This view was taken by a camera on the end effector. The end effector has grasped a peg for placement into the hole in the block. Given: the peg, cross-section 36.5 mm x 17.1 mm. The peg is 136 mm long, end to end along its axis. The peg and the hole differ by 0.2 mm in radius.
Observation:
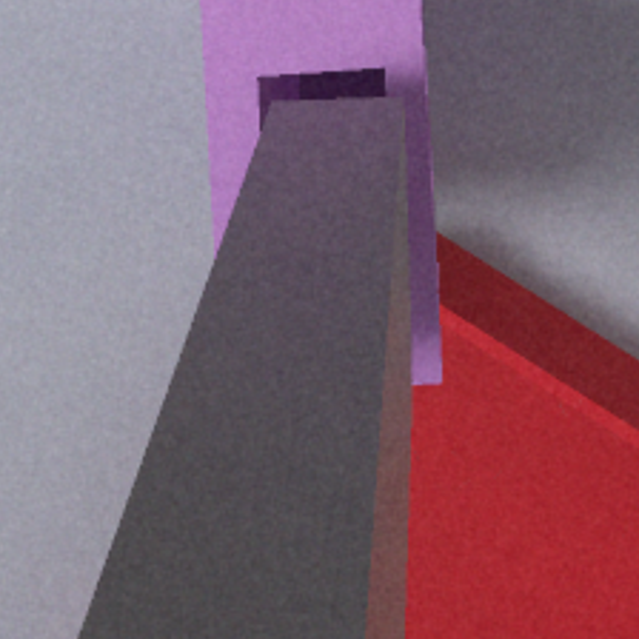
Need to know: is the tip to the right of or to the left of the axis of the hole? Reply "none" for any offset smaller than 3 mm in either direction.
none
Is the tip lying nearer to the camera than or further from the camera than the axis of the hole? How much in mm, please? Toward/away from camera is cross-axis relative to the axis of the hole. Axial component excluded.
0 mm
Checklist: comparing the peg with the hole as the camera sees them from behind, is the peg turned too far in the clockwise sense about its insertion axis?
Yes
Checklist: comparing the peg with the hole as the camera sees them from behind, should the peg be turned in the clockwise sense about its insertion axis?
No
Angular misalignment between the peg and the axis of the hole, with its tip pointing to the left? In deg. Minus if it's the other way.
-1.3
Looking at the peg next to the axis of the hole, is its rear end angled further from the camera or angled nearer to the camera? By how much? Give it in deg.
nearer, 0.2°
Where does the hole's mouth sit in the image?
(328, 206)
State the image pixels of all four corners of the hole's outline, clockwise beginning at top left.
(257, 76), (384, 67), (400, 336), (272, 346)
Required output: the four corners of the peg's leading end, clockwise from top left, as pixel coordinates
(271, 101), (404, 96), (412, 381), (279, 386)
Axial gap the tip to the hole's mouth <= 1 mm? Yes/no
no
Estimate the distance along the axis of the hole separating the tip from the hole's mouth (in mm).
11 mm
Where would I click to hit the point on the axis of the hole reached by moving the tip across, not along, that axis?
(323, 242)
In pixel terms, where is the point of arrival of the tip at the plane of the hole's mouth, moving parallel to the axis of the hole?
(346, 204)
